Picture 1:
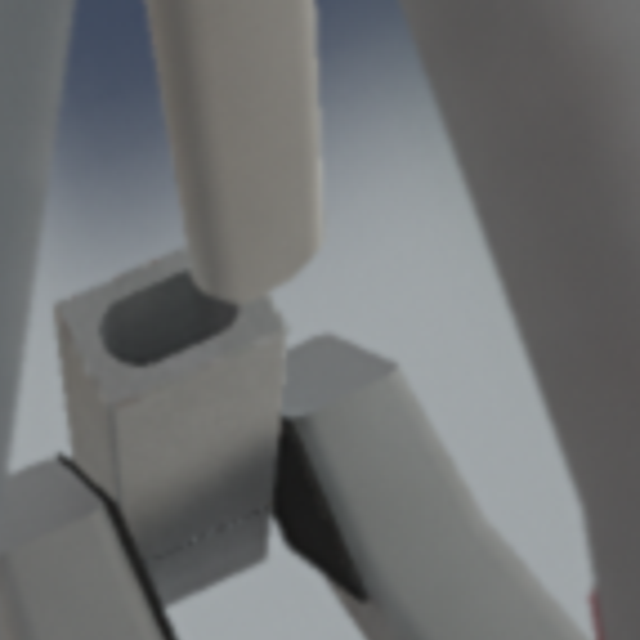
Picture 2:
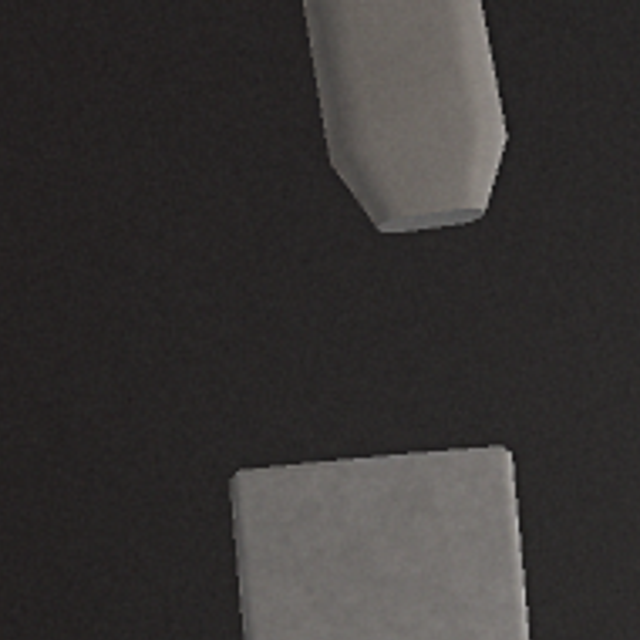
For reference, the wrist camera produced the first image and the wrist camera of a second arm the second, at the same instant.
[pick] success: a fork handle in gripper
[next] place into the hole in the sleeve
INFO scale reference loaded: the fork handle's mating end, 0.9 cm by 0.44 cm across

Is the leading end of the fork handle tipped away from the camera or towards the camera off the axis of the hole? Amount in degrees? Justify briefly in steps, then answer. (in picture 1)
Leading end at (260,276)
30 mm back along its center line: (237,50)
If it were straight, that would be at (273,37)
The difference has a component of 12.8 px towards the camera
At about 15.67 px/mm, that's 12.8 / 15.67 = 0.8 mm
Its back end leans asin(0.8 / 30) = 2° that way, so its leading end points away from the camera
Answer: 2 degrees away

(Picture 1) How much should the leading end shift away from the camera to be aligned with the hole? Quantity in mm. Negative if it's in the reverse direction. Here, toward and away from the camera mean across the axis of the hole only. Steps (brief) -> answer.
Picture 1: leading end at (260,276), hole at (170,316)
Picture 2: leading end at (431,220), hole at (371,470)
Let g be the gap along the axis, d the offset away from picture 1's camera, and s the offset to the right in picture 1
s ≈ 6.0 mm
In picture 1 it looks 2.5 mm out along the axis: 0.42 g + 0.91 d - 0.04 s = 2.5
In picture 2 it looks 12.6 mm out along the axis: 0.99 g - 0.14 d + 0.07 s = 12.6
Solving: g = 11.9 mm, d = -2.5 mm
Answer: 2.5

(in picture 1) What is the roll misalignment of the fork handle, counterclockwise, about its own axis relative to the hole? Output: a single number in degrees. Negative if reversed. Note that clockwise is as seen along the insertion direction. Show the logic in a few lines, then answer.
Across its leading end, its midline runs from (223,294) to (296,257)
Matched to the hole, that would run from (223,294) to (297,257)
So it's rolled about 1° counterclockwise
Answer: 1

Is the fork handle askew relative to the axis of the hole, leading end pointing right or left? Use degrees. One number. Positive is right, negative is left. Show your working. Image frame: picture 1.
Leading end at (260,276)
30 mm back along its center line: (237,50)
If it were straight, that would be at (273,37)
The difference has a component of 36.5 px left
At about 18.59 px/mm, that's 36.5 / 18.59 = 2.0 mm
Its back end leans asin(2.0 / 30) = 4° that way, so its leading end points right
Answer: 4

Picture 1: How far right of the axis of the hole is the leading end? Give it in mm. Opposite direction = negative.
6.0

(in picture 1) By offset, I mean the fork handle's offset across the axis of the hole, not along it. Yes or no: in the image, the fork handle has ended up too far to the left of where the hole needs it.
No

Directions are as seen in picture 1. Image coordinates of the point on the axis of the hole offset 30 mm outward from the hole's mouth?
(165,106)

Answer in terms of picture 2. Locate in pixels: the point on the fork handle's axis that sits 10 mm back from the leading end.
(400,45)

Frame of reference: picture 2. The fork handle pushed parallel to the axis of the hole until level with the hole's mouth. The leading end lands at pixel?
(453,447)

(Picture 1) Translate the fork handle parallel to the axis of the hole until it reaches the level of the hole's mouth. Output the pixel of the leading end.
(256,348)
